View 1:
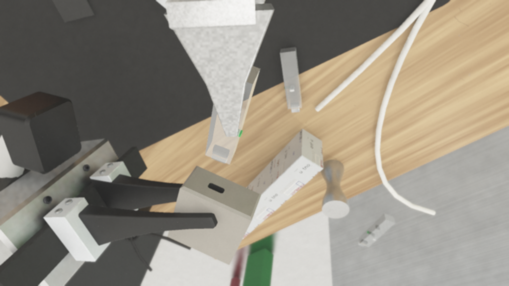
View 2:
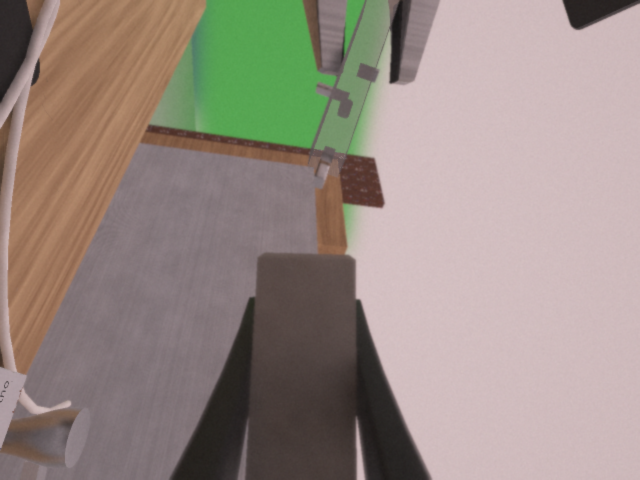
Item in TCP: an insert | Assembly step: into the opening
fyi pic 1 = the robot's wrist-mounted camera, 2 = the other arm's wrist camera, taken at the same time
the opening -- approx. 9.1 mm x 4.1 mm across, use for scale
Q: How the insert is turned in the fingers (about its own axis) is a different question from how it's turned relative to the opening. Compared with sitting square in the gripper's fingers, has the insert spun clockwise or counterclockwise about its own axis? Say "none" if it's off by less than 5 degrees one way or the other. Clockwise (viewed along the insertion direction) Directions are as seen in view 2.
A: Clockwise

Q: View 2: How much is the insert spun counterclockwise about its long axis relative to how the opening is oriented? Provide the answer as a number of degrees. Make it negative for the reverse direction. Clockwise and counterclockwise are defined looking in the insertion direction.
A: +3

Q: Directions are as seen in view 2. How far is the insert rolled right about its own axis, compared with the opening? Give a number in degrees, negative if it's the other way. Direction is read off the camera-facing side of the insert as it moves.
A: +3

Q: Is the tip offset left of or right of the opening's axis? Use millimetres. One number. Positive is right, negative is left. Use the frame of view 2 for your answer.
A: +2

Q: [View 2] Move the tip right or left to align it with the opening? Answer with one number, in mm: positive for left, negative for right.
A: +2

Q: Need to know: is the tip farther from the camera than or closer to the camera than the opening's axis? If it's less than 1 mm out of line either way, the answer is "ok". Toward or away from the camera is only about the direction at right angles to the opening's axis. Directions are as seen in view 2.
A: Closer

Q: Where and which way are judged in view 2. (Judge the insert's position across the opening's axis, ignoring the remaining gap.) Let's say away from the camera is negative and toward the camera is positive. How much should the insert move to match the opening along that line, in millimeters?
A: -3 mm
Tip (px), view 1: [219, 159]
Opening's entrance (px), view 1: [216, 188]
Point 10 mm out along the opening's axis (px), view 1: [220, 175]
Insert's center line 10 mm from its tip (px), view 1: [221, 147]
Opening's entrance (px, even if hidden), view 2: [309, 265]
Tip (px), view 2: [318, 183]
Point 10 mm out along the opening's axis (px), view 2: [310, 227]
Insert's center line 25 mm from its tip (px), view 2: [346, 103]
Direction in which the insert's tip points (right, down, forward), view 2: [-0.31, 0.92, -0.22]
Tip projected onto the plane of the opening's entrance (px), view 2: [316, 263]
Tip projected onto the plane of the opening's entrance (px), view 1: [209, 187]

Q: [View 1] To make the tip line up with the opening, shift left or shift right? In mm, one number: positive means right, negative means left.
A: +4

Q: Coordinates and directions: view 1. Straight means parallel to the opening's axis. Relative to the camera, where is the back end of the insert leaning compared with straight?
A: Toward the camera

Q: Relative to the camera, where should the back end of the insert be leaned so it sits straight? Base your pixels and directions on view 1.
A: Away from the camera
